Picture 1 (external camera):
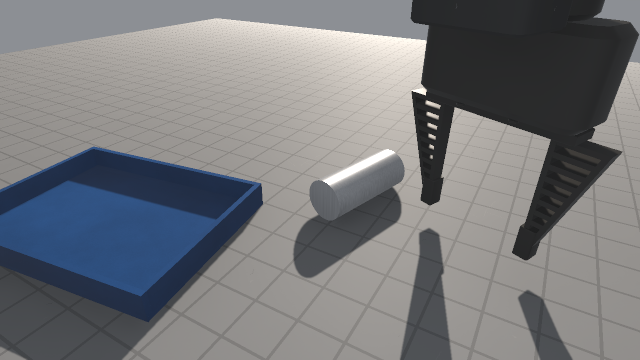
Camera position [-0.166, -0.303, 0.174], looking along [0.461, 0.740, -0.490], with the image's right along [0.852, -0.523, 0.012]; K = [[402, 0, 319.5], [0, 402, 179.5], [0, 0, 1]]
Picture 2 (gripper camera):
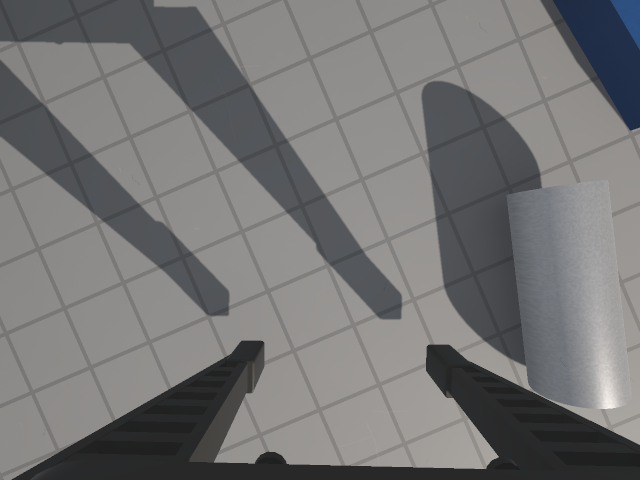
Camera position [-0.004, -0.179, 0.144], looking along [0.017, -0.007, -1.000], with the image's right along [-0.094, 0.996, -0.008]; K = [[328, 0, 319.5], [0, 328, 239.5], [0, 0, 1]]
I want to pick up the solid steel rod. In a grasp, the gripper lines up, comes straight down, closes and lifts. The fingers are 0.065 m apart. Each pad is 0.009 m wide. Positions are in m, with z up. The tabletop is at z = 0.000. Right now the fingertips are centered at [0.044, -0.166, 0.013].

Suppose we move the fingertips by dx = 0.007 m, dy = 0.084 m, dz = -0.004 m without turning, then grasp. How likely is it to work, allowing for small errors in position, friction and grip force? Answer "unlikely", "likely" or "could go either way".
unlikely

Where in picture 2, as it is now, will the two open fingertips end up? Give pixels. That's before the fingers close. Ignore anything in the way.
[466, 388] and [623, 391]

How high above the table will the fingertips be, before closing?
0.009 m

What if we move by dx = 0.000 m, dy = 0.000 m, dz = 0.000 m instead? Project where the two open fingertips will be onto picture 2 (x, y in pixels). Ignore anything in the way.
[265, 354] and [426, 358]

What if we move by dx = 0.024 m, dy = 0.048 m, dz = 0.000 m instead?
[377, 424] and [539, 428]

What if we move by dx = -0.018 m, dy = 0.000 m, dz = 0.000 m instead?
[268, 310] and [430, 313]
